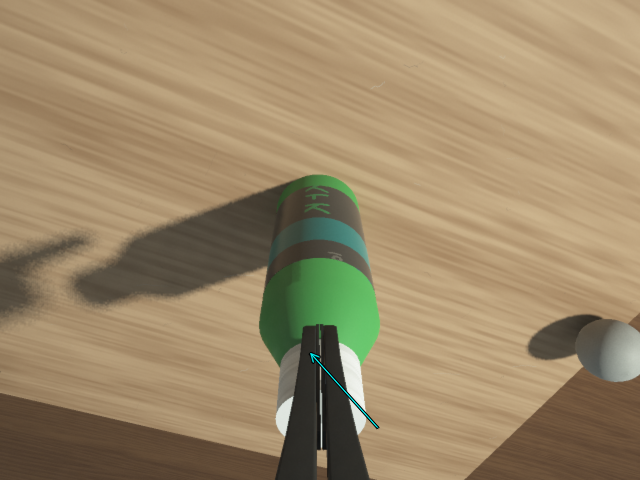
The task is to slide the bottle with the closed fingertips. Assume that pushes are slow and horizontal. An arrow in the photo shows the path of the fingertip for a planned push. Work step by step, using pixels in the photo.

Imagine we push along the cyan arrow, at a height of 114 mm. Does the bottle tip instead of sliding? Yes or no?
Center of mass: (318, 272)
Path: (377, 427) to (311, 353)
The push is 114 mm up, and the edge of the base is 24 mm past the center of mass.
Tipping takes table friction over about 0.2, and most tables have more.
Answer: Yes
